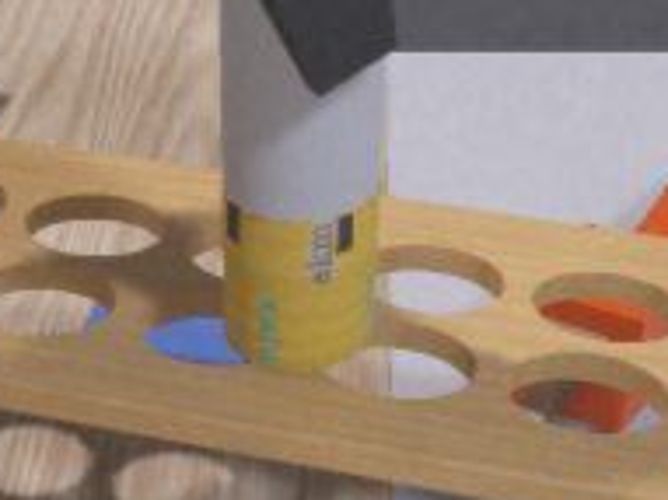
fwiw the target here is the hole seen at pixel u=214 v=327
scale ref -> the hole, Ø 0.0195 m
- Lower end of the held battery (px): x=298, y=329
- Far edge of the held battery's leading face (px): x=300, y=287
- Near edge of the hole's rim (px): x=209, y=365
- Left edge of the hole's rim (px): x=137, y=321
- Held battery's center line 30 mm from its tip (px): x=302, y=102
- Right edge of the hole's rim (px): x=292, y=333
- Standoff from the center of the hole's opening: 1.3 mm
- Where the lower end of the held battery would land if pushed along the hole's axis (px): x=297, y=338
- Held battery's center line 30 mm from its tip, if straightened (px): x=324, y=88

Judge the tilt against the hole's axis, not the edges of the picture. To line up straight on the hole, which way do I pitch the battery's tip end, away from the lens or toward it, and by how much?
Toward the lens, 6.9°

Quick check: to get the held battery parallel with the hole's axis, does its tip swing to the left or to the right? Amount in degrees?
Left, 4.6°

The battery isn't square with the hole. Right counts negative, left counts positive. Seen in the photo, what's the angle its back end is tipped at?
4.6°

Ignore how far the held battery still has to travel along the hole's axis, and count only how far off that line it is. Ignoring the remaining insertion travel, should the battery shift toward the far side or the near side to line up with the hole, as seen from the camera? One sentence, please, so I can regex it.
It should shift toward the far side.

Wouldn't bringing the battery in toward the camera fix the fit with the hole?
No
